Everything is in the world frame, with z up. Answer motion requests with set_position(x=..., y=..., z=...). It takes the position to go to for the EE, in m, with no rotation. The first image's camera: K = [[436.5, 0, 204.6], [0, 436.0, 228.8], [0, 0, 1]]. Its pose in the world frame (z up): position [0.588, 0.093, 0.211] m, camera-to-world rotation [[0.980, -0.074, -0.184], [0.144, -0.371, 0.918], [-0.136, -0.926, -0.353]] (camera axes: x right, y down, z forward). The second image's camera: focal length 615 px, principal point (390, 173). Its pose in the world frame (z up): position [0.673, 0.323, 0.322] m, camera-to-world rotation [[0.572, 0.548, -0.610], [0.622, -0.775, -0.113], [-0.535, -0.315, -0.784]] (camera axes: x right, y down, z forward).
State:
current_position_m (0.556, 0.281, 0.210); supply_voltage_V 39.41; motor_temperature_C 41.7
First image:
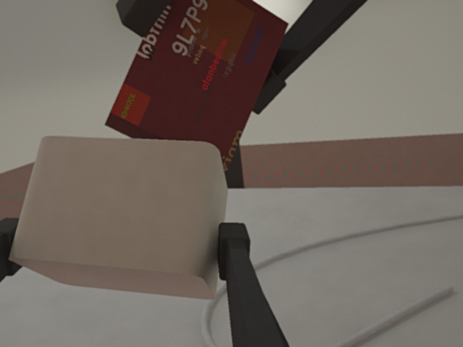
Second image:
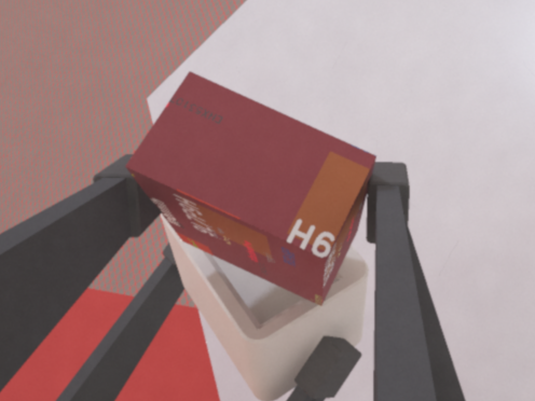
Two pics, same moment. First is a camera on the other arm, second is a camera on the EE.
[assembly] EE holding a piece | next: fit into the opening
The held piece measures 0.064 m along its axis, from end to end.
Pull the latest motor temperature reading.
41.7 C
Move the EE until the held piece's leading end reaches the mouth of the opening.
set_position(x=0.550, y=0.273, z=0.205)
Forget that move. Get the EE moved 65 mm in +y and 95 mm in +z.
set_position(x=0.556, y=0.346, z=0.305)
